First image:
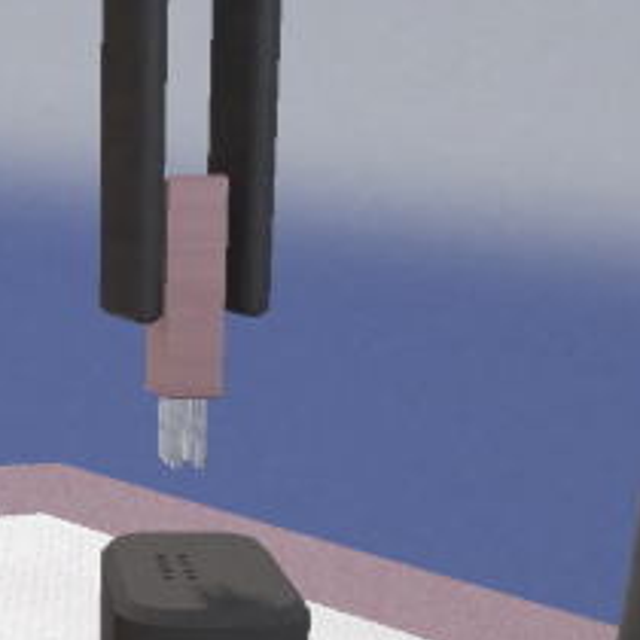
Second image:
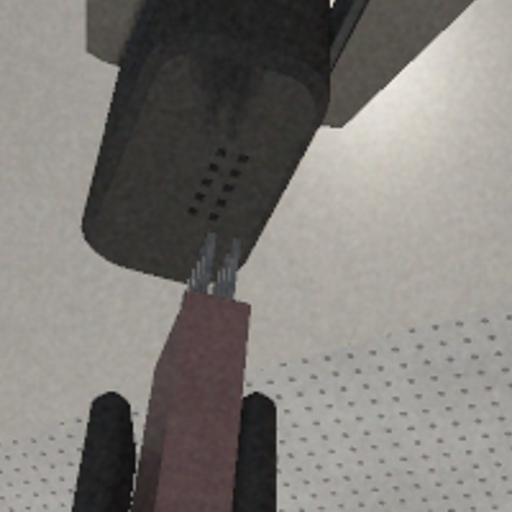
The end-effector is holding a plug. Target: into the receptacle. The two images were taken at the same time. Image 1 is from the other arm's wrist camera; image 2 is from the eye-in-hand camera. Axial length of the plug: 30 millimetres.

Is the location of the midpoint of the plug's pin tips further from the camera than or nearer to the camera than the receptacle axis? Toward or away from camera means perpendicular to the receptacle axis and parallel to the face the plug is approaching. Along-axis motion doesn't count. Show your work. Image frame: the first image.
The first image: leading end at [180, 462], receptacle at [176, 566]
The second image: leading end at [210, 267], receptacle at [217, 185]
Let g be the gap along the axis, d the offset away from the first image's camera, and s the offset to the right in the first image
s ≈ 0.3 mm
In the first image it looks 11.5 mm out along the axis: 0.97 g + 0.24 d = 11.5
In the second image it looks 8.0 mm out along the axis: 0.74 g + 0.63 d - 0.23 s = 8.0
Solving: g = 12.2 mm, d = -1.6 mm
=> Nearer
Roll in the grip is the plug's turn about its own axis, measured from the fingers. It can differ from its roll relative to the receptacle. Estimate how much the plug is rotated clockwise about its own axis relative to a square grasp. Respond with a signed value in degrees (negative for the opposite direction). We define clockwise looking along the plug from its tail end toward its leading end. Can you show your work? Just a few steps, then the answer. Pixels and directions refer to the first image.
Across its leading end, its midline runs from [165, 462] to [195, 461]
Square in the fingers, that would run from [167, 462] to [194, 461]
So it's rolled about 18° clockwise
=> 18
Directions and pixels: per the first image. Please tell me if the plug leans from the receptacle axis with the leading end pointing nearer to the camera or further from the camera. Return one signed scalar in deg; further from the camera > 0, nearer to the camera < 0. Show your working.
If it were straight, the plug would be seen about 80° from end-on
It's seen about 83° from end-on
Its tail end leans 83 - 80 = 3° further from the camera, so its leading end points nearer to the camera
=> -3
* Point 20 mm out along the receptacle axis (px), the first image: [180, 389]
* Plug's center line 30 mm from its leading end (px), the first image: [187, 180]
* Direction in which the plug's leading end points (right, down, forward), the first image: [0.00, 0.98, 0.19]
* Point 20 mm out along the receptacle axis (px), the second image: [199, 344]
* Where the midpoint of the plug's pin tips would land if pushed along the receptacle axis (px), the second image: [221, 176]
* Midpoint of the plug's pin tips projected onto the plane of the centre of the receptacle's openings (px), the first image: [178, 569]
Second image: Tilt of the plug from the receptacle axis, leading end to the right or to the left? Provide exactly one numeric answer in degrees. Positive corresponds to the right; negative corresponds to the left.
1
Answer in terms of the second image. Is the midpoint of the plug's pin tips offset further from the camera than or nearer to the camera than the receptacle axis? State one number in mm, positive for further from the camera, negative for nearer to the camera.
-1.5
